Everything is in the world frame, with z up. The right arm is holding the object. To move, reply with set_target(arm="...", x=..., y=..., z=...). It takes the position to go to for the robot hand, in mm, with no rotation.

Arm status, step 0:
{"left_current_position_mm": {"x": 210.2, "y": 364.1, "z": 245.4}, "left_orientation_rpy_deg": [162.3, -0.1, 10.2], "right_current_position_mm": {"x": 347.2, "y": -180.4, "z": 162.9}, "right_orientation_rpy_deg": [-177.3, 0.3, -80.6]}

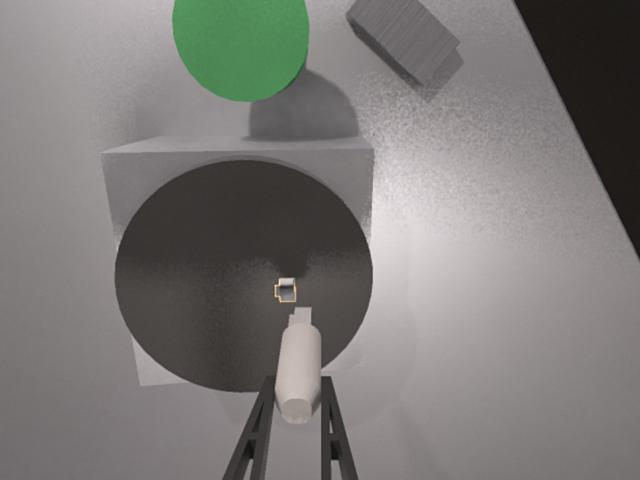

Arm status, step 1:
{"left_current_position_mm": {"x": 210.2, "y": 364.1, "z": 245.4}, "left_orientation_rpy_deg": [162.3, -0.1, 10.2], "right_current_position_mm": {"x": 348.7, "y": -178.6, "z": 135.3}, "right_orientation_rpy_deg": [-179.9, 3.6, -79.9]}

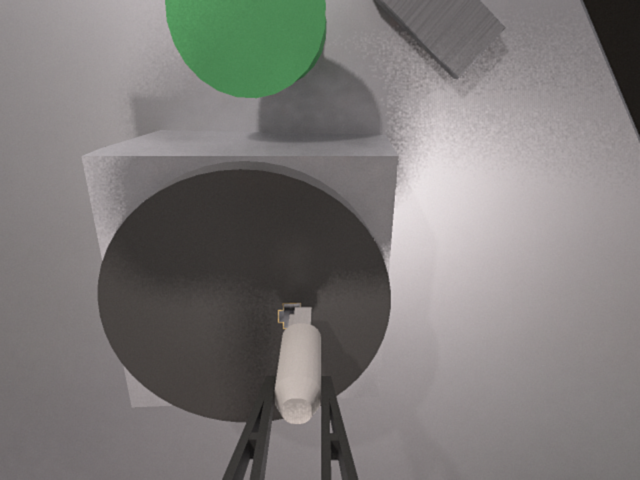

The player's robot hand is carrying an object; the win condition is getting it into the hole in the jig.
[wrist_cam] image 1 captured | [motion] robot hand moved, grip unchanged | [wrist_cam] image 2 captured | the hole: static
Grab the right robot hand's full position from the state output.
{"x": 348.7, "y": -178.6, "z": 135.3}
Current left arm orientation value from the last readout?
[162.3, -0.1, 10.2]
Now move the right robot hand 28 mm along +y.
set_target(arm="right", x=348.7, y=-150.6, z=135.3)
